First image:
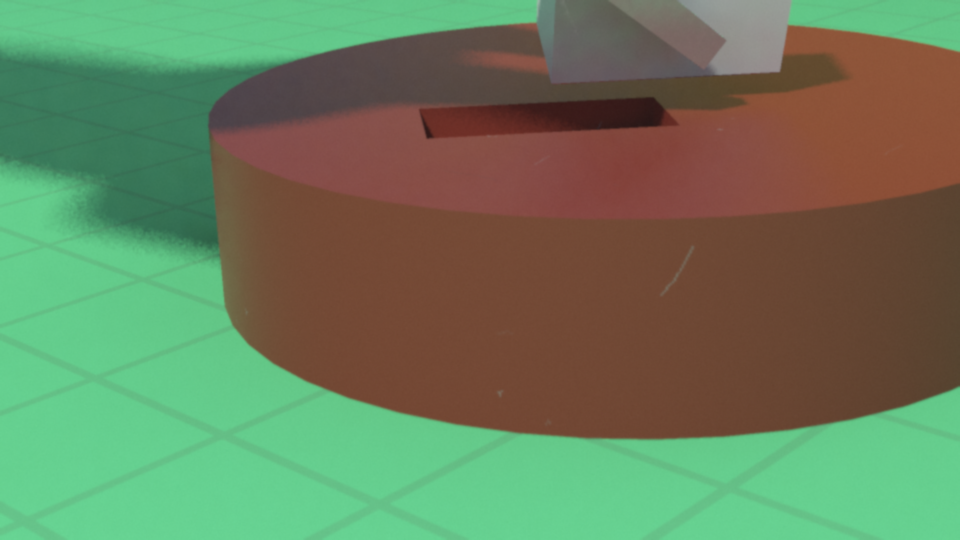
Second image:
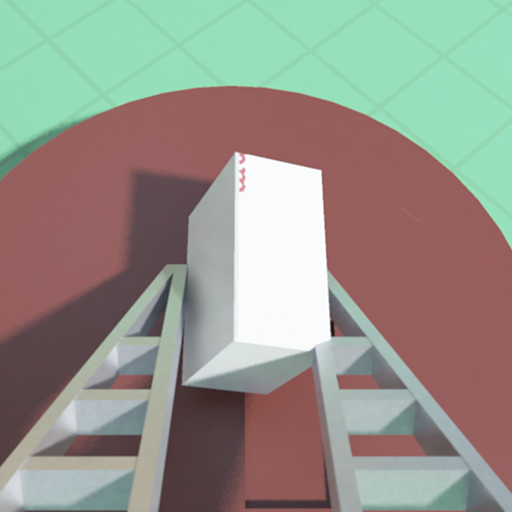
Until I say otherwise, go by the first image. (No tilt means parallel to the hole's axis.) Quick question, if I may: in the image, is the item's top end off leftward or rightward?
It is off 4° rightward.

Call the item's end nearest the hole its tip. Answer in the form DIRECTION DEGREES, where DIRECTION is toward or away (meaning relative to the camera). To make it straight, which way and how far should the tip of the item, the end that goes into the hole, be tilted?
toward 22

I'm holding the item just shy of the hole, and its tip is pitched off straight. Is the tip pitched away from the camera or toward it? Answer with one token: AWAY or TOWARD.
AWAY

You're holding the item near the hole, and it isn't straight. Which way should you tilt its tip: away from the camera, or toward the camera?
toward

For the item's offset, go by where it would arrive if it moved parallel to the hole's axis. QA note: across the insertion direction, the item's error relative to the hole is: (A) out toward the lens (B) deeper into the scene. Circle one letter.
B

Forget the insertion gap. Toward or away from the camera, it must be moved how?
Toward the camera

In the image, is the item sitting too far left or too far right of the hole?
Right

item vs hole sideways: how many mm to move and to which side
17 mm, left
